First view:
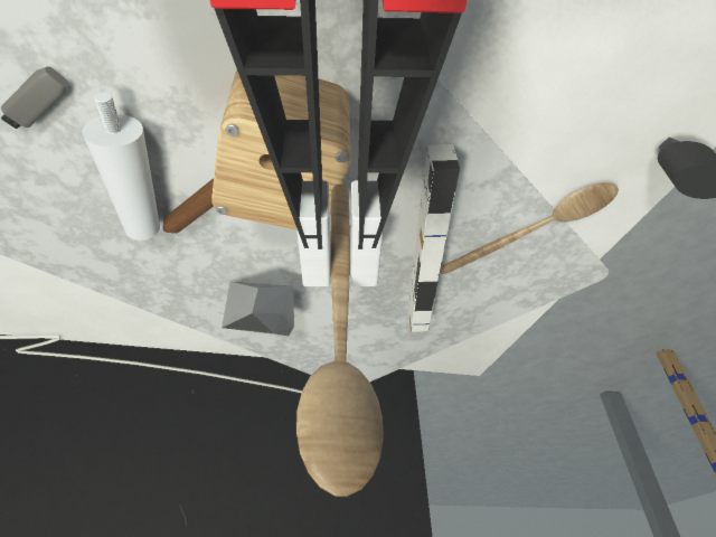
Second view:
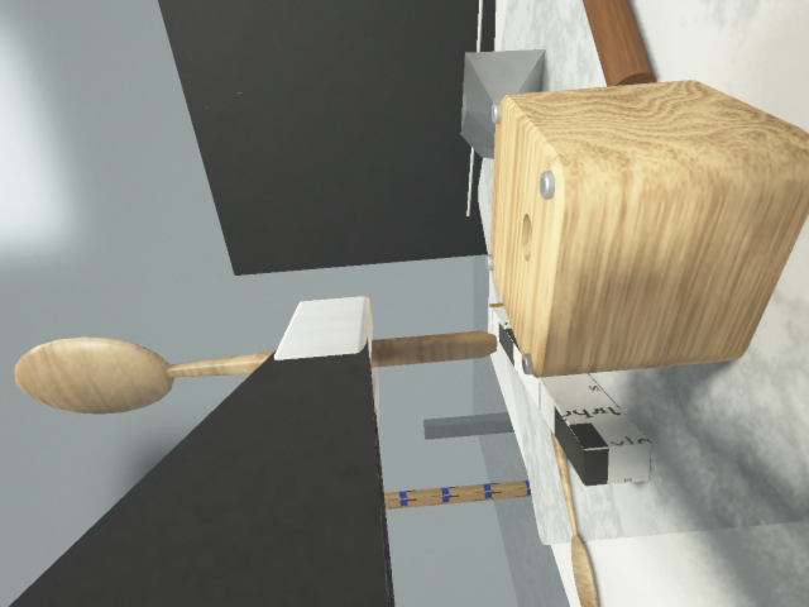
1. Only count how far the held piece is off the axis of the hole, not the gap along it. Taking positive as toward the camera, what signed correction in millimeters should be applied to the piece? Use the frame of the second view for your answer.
+19 mm
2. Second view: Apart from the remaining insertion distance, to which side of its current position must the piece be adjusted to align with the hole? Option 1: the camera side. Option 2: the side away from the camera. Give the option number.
1
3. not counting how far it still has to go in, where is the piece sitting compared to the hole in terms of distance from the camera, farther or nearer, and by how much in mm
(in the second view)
farther, 19 mm
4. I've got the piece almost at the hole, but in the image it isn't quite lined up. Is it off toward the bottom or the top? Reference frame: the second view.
bottom
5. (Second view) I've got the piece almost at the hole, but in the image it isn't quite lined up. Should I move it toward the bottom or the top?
top
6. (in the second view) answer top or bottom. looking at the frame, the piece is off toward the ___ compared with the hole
bottom
